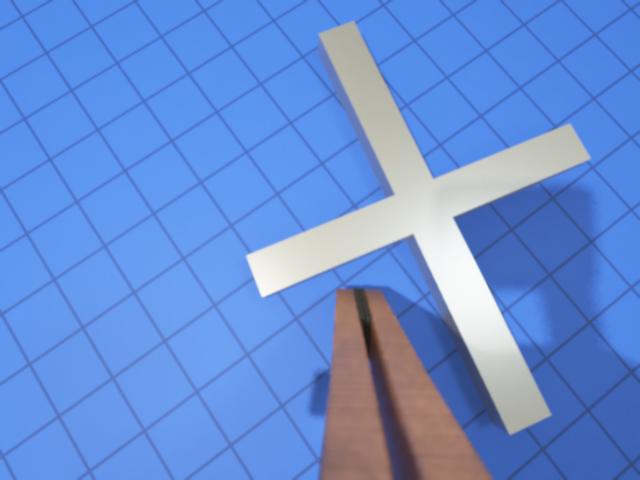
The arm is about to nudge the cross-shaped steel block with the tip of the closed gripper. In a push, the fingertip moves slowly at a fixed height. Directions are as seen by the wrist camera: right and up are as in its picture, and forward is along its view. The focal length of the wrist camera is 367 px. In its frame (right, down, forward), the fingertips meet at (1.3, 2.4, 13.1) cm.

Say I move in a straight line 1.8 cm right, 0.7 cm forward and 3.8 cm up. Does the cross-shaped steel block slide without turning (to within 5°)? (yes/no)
no
